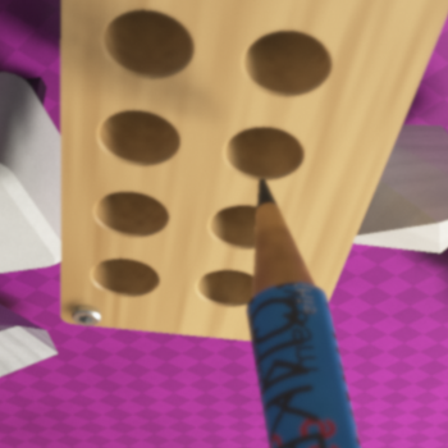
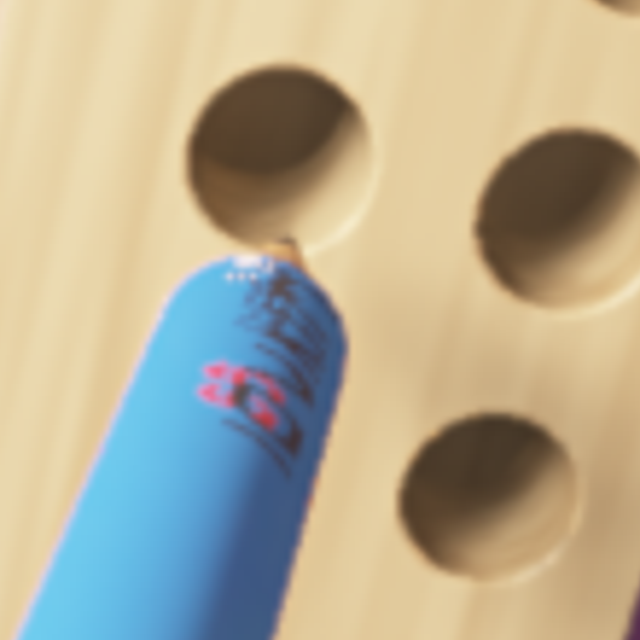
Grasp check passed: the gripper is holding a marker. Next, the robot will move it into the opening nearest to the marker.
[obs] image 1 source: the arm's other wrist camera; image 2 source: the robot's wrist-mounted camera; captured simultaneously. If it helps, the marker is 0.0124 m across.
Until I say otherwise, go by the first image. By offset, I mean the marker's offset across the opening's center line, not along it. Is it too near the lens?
Yes
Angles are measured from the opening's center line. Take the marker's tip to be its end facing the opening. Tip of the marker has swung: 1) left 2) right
1
